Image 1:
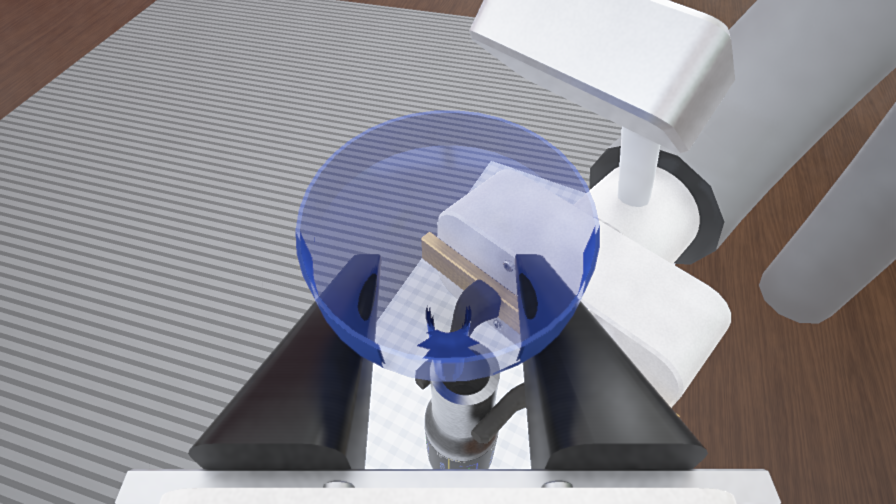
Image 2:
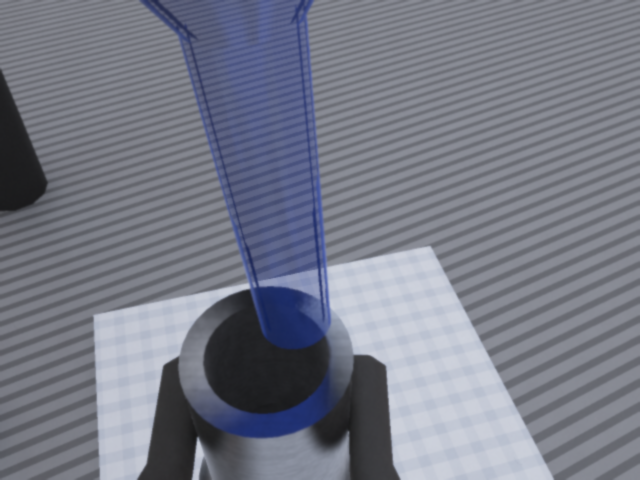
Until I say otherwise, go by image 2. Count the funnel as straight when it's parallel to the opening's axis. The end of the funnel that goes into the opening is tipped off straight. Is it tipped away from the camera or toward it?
toward

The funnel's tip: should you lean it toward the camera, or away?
away

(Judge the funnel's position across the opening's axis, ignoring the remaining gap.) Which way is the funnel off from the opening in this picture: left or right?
right

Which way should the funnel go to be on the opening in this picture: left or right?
left

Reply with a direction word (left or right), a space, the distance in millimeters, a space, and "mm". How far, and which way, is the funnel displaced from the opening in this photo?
right 4.5 mm

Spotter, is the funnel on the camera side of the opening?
No

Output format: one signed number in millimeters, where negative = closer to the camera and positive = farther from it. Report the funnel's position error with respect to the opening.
3.3

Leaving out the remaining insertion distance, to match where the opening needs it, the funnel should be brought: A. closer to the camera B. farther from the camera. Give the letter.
A

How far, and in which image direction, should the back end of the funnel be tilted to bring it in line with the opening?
5° to the right

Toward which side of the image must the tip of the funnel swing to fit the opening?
Left
